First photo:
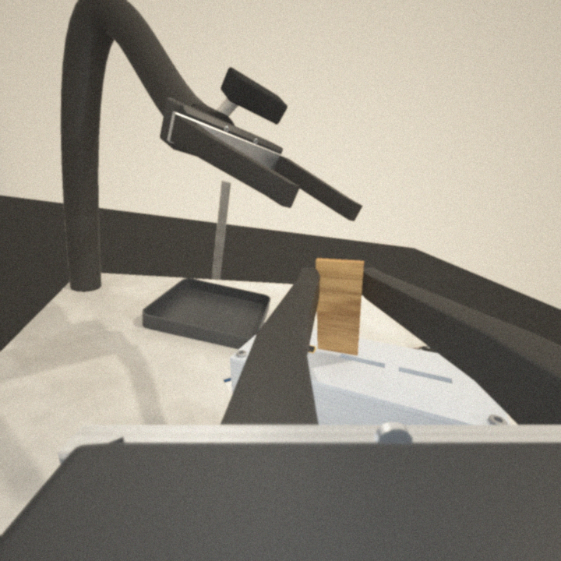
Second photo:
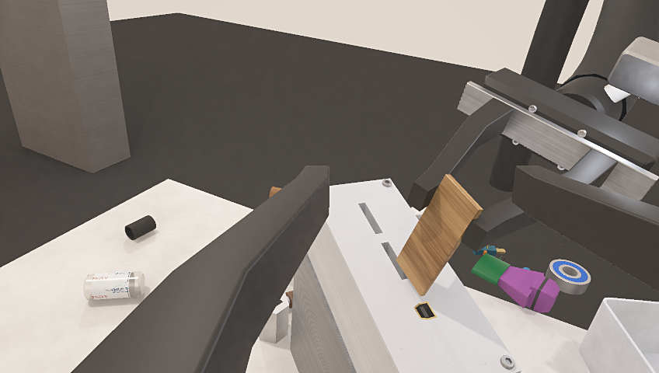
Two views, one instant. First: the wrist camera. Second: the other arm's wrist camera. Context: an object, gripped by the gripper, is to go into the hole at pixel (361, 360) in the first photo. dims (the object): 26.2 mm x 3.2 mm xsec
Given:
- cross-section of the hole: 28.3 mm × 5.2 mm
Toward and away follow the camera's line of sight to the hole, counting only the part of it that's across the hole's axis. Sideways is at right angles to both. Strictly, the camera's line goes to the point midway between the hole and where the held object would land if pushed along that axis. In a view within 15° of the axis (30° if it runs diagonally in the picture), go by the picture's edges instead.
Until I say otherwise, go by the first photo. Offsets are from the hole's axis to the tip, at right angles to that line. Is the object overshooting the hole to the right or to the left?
left
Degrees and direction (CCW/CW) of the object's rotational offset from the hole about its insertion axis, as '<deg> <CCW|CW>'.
4 CCW
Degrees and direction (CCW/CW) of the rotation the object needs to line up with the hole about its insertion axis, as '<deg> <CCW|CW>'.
4 CW
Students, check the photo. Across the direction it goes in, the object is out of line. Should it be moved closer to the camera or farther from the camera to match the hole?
Closer
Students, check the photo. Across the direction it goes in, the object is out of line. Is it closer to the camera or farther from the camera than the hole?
Farther
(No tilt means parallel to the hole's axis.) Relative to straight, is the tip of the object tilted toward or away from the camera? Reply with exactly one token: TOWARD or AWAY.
AWAY
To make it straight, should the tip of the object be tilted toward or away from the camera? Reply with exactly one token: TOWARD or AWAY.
TOWARD
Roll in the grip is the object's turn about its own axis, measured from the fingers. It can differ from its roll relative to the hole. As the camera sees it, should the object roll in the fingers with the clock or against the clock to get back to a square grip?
against the clock
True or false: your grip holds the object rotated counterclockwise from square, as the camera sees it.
False
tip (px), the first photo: (337, 351)
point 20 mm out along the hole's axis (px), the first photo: (364, 332)
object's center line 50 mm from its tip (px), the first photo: (338, 282)
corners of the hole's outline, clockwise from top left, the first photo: (340, 353), (385, 363), (384, 368), (338, 357)
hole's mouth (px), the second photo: (394, 260)
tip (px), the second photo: (409, 277)
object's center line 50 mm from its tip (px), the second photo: (450, 212)
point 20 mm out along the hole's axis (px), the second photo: (403, 237)
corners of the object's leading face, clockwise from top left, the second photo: (395, 260), (399, 259), (424, 295), (420, 296)
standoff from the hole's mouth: 3.3 mm
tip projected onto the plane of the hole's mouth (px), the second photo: (408, 281)
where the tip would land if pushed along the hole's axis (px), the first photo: (337, 355)
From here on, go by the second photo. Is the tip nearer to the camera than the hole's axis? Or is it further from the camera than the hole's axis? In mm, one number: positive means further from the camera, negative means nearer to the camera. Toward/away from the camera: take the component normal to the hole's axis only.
-10.9
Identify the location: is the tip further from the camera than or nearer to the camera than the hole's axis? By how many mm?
nearer, 10.9 mm
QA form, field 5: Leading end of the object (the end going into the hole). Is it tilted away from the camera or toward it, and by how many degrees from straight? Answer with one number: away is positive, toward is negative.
-7°
